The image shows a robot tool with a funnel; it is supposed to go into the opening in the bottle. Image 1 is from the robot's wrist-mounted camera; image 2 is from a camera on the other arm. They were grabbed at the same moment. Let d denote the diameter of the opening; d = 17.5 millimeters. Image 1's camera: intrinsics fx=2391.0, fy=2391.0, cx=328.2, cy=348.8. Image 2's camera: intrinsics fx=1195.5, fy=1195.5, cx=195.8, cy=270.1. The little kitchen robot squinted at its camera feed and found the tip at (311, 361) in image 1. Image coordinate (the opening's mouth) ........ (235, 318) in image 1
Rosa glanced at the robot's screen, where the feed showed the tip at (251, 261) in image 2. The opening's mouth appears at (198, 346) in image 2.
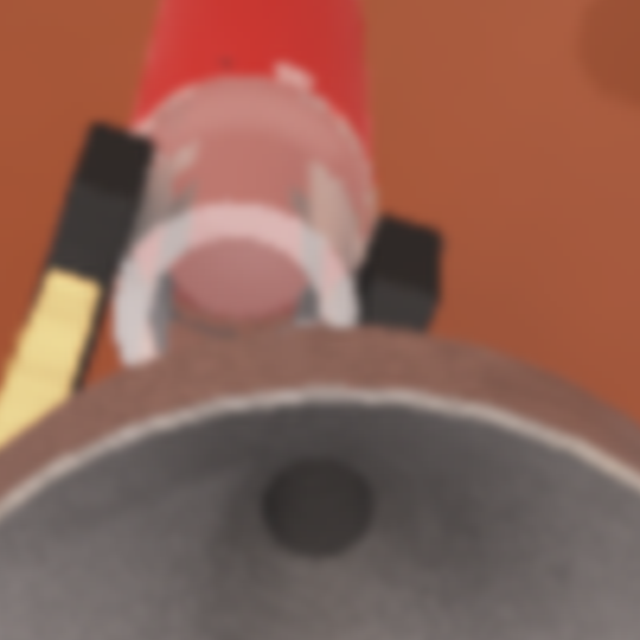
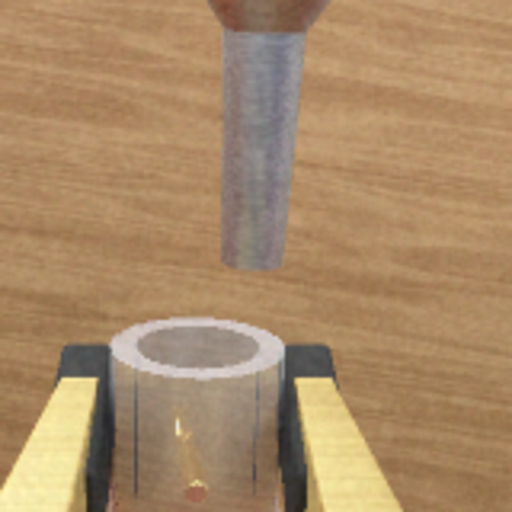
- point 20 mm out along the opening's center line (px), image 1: (228, 398)
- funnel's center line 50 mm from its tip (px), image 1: (322, 614)
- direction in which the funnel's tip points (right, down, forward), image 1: [-0.02, -0.38, 0.92]
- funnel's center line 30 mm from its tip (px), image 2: (264, 43)
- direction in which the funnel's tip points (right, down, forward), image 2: [-0.04, 0.96, 0.28]
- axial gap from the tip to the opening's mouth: 12 mm
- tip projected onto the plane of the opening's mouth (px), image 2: (248, 341)
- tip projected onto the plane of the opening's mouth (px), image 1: (311, 316)
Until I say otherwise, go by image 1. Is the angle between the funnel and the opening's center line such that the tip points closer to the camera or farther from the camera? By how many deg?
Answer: 0°
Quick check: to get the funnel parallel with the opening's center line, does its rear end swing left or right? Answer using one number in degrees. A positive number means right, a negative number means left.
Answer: -1
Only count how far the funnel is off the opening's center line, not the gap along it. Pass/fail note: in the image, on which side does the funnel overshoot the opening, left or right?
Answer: Right
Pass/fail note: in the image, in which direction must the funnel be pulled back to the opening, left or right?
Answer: Left
